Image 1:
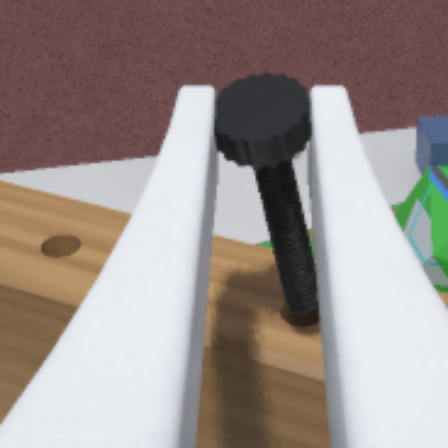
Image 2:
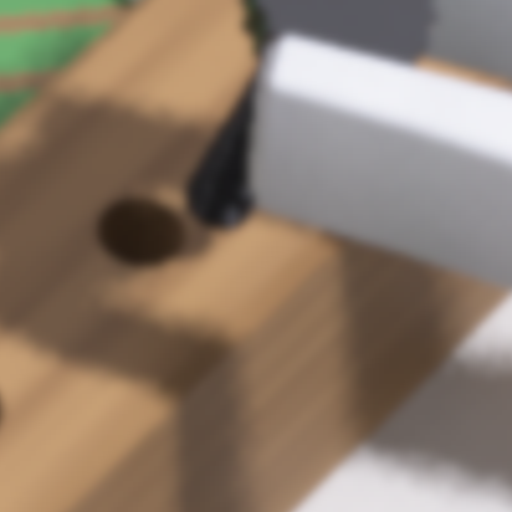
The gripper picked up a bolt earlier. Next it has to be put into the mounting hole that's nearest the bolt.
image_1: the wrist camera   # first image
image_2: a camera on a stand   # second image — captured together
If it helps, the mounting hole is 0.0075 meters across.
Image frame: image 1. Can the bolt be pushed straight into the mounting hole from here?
Not yet. Tilt the bolt's upper end 9° right and 15° farther from the camera, pivoting on its tip. Shift the bolt 6 mm farther from the camera. Then push it straight in.
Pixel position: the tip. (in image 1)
[303, 299]
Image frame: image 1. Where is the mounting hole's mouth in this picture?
[302, 312]
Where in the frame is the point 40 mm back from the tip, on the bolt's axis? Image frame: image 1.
[260, 112]
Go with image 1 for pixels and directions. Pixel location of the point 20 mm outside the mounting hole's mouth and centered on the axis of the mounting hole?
[303, 208]
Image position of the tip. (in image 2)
[217, 200]
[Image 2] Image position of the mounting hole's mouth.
[141, 232]
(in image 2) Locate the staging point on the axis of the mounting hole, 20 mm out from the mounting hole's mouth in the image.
[150, 83]
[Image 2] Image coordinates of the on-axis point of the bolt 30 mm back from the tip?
[309, 53]
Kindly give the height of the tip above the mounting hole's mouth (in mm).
7 mm
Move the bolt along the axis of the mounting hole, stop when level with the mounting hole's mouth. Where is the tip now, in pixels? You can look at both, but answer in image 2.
[213, 252]
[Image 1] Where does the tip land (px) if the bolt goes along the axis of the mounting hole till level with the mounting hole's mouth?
[303, 336]
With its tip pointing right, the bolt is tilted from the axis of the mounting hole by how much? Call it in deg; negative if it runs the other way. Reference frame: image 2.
-12
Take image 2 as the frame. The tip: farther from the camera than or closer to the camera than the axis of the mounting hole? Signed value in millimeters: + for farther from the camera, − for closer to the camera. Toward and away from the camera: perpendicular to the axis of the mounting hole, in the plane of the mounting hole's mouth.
-1
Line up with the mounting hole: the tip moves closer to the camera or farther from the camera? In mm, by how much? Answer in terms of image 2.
Farther, 1 mm
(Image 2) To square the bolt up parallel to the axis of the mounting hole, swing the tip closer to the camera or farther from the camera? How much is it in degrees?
Closer, 13°
